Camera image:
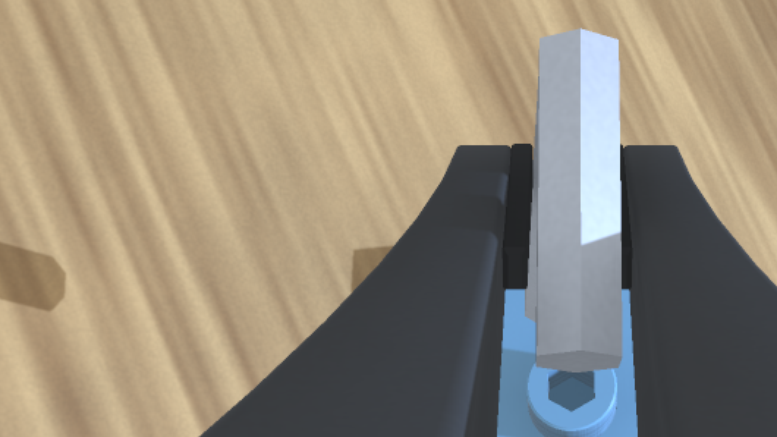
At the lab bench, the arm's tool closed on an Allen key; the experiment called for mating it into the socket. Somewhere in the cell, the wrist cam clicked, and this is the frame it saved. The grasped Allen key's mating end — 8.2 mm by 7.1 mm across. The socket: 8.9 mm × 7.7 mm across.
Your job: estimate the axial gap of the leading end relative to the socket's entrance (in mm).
40.3 mm
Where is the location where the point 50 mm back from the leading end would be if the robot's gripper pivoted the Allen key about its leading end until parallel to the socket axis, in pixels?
(536, 141)
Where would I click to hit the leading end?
(550, 303)
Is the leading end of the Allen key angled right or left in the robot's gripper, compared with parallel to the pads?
left
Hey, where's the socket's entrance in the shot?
(571, 385)
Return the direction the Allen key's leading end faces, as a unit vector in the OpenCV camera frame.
[-0.05, 0.34, 0.94]
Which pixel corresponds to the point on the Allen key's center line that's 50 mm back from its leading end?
(567, 174)
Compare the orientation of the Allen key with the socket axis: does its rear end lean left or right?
right
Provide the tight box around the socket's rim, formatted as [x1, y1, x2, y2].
[547, 361, 594, 410]
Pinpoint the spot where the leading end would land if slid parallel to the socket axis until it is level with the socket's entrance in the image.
(557, 386)
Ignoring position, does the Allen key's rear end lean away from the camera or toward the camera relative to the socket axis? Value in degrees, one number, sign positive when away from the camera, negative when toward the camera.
-5
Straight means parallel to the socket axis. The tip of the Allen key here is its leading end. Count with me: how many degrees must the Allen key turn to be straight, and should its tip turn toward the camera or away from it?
5 degrees, toward the camera.
